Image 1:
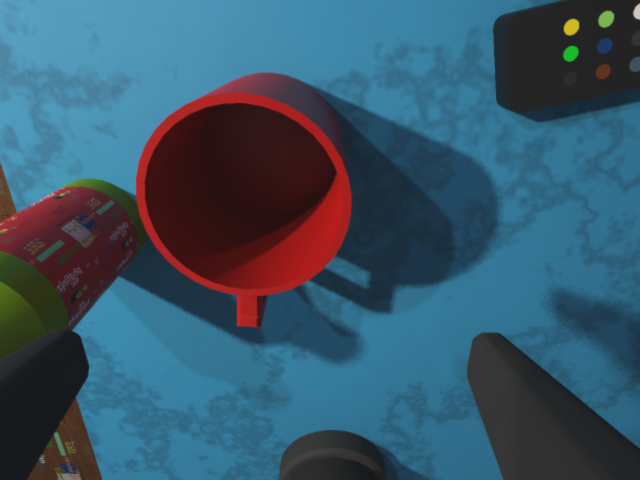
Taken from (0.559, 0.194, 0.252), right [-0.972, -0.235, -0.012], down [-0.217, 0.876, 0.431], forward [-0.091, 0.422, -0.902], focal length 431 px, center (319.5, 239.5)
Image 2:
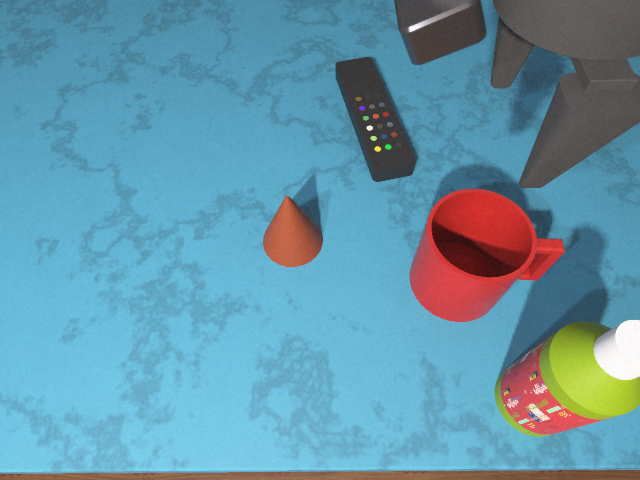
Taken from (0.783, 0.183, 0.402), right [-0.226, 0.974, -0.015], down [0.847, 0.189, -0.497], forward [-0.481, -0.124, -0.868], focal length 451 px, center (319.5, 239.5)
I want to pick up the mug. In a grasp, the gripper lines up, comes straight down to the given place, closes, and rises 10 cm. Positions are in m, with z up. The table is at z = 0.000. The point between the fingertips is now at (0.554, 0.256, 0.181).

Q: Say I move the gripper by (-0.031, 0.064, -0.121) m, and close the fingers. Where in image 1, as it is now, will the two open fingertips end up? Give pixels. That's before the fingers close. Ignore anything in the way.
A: (258, 304) and (410, 305)

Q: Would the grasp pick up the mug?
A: No.
